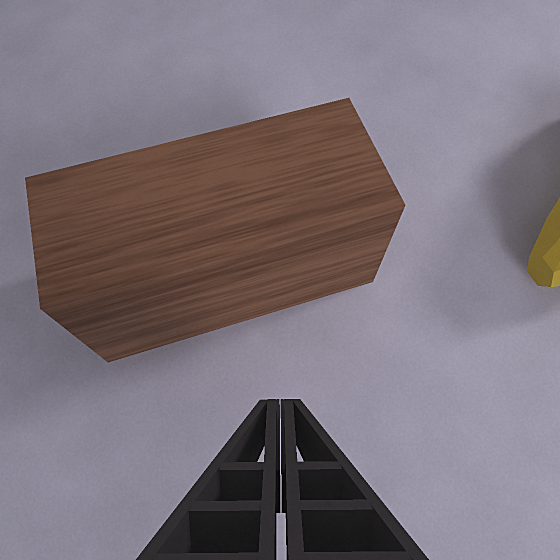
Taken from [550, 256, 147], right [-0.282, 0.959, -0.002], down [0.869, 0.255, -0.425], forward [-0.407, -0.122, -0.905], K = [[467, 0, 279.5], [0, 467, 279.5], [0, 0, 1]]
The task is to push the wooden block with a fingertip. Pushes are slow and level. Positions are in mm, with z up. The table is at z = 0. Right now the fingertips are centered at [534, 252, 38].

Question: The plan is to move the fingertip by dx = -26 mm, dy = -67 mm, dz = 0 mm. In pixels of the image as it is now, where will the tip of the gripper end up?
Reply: [67, 246]

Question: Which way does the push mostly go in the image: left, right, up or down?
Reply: left

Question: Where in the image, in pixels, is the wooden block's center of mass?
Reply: [222, 236]

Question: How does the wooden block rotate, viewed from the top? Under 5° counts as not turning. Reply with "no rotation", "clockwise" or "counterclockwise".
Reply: clockwise
